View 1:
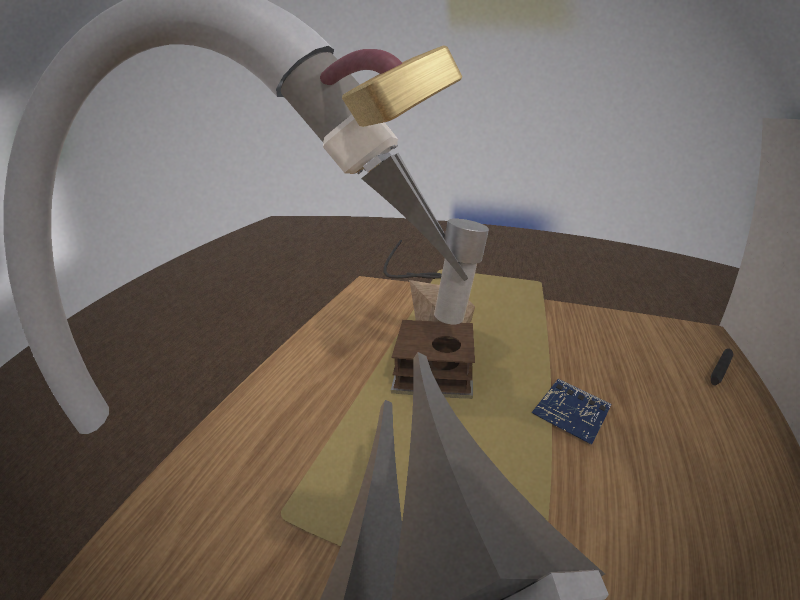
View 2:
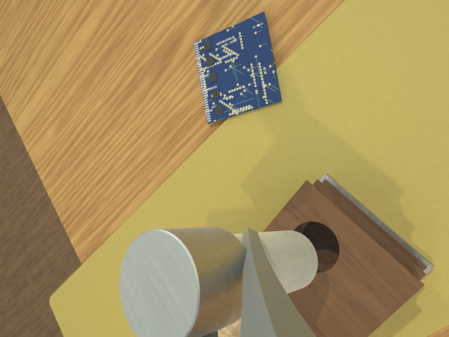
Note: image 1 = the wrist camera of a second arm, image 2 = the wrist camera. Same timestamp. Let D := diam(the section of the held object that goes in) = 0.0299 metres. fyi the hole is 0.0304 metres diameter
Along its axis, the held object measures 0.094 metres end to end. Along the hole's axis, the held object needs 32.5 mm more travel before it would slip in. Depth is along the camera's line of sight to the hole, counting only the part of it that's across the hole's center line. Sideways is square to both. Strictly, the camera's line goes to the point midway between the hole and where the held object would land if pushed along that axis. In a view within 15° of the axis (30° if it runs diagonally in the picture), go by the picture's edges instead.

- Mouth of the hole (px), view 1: [446, 344]
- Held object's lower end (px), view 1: [448, 316]
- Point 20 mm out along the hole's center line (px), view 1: [447, 327]
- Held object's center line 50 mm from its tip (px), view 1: [459, 269]
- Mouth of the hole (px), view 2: [313, 247]
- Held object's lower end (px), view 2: [290, 259]
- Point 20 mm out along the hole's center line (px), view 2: [302, 253]
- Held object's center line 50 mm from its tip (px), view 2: [234, 271]
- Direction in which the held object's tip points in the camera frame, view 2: [0.60, 0.10, 0.79]
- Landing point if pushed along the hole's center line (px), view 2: [309, 248]
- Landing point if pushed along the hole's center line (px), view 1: [447, 342]

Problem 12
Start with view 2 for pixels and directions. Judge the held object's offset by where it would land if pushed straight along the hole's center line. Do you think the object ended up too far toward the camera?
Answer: No

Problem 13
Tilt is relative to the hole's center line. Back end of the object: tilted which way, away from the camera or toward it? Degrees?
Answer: Away from the camera, 3°

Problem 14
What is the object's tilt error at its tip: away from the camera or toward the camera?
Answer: The tip is off by 3° toward the camera.

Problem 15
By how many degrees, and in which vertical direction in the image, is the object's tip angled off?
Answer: 8° down

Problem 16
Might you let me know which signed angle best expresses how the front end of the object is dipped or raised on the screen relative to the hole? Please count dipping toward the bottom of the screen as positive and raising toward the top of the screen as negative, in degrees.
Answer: +8°
